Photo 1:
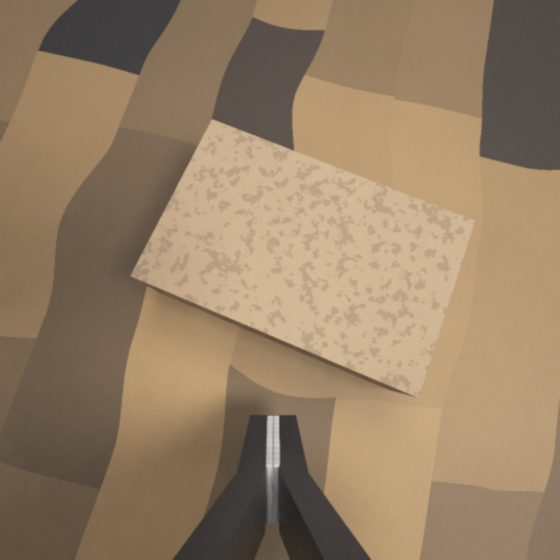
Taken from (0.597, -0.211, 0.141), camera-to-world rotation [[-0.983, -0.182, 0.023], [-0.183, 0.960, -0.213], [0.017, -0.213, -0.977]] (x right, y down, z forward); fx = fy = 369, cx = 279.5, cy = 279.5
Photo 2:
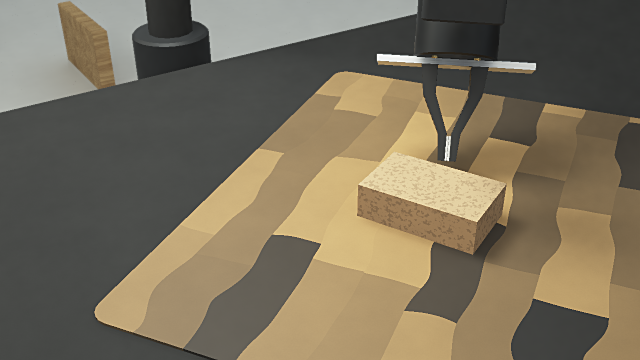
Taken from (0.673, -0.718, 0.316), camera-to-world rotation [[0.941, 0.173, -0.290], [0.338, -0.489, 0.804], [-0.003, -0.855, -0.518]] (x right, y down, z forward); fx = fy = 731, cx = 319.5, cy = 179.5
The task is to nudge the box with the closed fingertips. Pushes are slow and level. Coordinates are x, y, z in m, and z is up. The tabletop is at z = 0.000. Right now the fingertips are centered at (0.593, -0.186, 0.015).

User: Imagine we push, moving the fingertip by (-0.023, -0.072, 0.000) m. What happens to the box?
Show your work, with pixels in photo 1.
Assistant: The push goes from (272, 441) to (373, 242).
In photo 1, it goes mostly up.
The center of mass is at (303, 259).
The push's line passes right of the center of mass.
Pushing up, right of the center of mass, turns it counterclockwise.
Answer: It slides, and turns counterclockwise by about 45° (seen from above).

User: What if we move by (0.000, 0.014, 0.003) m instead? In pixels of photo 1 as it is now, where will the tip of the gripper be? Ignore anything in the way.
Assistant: (264, 492)
